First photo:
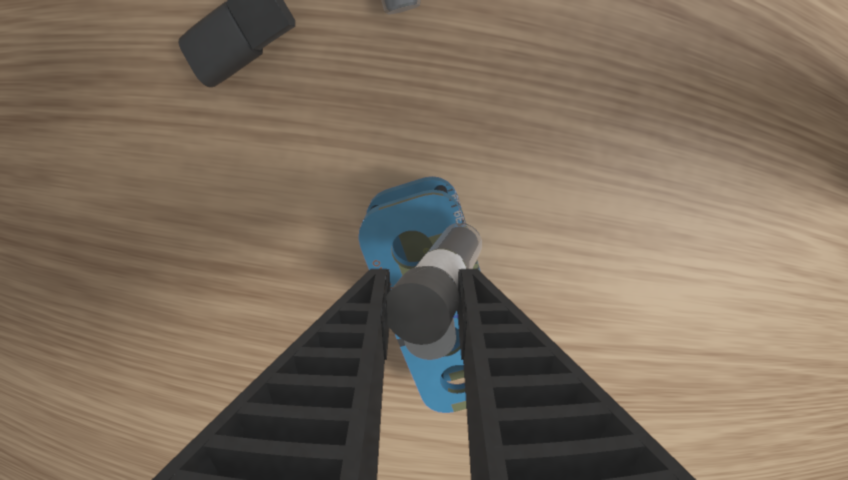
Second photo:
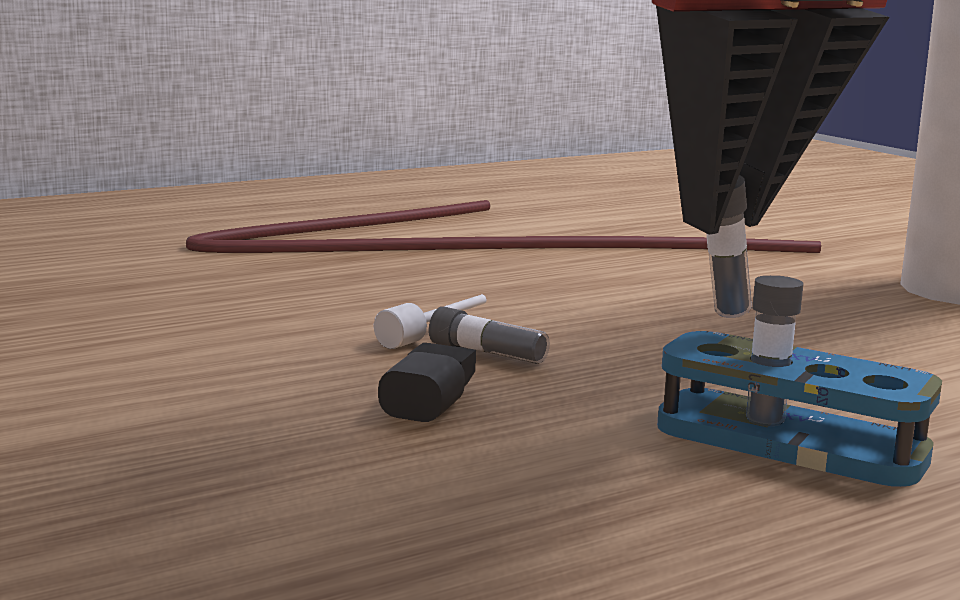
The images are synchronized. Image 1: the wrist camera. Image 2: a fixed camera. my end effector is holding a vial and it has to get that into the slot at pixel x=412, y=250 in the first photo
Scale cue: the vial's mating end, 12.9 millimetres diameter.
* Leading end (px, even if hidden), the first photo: (462, 241)
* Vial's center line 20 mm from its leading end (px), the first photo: (446, 266)
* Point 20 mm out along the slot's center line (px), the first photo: (410, 274)
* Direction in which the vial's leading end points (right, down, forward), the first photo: [0.28, -0.33, 0.90]
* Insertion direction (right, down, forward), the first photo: [0.00, -0.34, 0.94]
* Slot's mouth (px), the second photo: (717, 349)
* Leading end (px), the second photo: (733, 309)
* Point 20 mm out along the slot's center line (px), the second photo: (722, 292)
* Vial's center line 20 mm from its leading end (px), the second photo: (728, 258)
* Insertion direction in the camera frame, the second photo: [-0.03, 0.96, 0.27]
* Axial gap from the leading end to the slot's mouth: 1.0 cm
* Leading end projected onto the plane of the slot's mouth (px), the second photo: (731, 336)
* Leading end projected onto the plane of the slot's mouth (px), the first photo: (460, 231)
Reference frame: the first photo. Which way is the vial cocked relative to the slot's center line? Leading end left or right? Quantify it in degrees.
17° right
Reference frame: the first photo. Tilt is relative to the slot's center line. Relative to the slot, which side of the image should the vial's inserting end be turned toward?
Left
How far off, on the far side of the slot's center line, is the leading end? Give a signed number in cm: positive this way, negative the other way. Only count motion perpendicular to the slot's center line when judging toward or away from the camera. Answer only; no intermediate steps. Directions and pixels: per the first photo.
-0.5
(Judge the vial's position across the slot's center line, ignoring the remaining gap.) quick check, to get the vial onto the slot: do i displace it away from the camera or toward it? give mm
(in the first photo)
away from the camera, 5 mm
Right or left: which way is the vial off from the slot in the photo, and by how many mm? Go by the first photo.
Right, 16 mm
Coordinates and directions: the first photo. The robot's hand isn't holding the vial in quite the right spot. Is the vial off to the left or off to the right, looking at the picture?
It's off to the right.
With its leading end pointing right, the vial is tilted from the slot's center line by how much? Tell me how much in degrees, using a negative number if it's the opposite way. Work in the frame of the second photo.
9
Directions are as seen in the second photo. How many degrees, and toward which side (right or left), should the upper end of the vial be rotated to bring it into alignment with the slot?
9° to the right
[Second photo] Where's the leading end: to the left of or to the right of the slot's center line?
Right
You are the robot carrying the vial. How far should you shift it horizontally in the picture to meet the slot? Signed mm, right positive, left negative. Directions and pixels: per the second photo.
-4 mm
